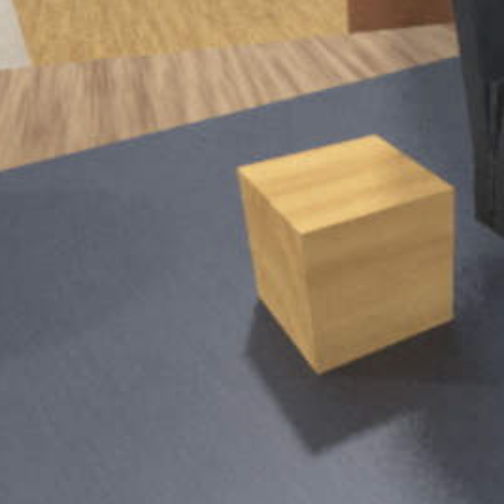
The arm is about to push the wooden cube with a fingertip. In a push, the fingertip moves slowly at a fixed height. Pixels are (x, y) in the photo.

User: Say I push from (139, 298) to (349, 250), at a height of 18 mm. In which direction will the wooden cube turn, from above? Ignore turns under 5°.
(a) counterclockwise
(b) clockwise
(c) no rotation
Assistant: c
